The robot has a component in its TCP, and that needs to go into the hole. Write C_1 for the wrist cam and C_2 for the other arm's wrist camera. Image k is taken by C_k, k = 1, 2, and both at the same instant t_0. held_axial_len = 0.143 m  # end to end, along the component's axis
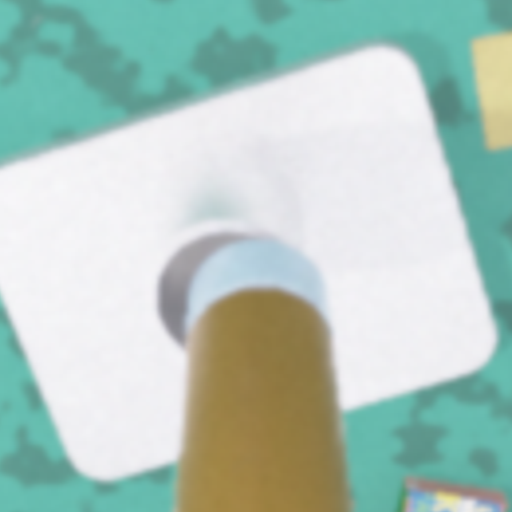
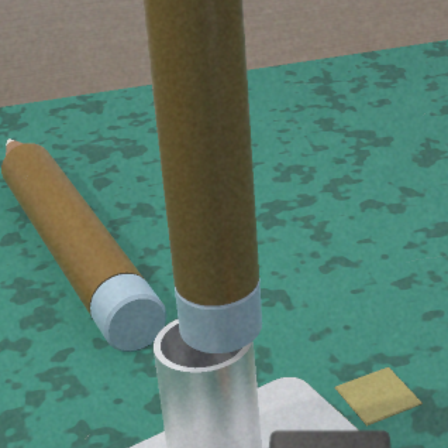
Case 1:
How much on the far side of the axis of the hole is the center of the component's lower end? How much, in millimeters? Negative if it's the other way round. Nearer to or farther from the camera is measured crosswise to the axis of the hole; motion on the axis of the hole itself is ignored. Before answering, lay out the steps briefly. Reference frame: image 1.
Image 1: leading end at (259, 300), hole at (226, 299)
Image 2: leading end at (221, 328), hole at (203, 340)
Let g be the gap along the axis, d the offset away from image 1's camera, and s the offset to the right in image 1
s ≈ 4.5 mm
In image 1 it looks 0.1 mm out along the axis: 0.37 g + 0.93 d - 0.03 s = 0.1
In image 2 it looks 2.3 mm out along the axis: 0.81 g - 0.58 d + 0.07 s = 2.3
Solving: g = 2.0 mm, d = -0.6 mm
Final answer: -0.6

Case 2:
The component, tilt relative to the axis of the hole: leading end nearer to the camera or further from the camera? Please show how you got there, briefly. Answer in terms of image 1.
If it were straight, the component would be seen about 22° from end-on
It's seen about 27° from end-on
Its back end leans 27 - 22 = 5° further from the camera, so its leading end points nearer to the camera
Final answer: nearer

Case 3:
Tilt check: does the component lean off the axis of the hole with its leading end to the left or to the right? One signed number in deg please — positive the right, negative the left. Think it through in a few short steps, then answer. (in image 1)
Leading end at (259, 300)
30 mm back along its center line: (261, 416)
If it were straight, that would be at (262, 395)
The difference has a component of 0.2 px to the left
At about 8.58 px/mm, that's 0.2 / 8.58 = 0.0 mm
Its back end leans asin(0.0 / 30) = 0° that way
Final answer: 0
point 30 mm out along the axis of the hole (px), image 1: (223, 392)
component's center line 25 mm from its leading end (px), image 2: (213, 239)
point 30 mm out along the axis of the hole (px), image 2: (190, 226)
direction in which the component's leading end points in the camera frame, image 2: [0.02, 0.86, 0.51]
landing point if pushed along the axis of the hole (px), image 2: (222, 335)
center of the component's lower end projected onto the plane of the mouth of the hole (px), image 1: (259, 294)
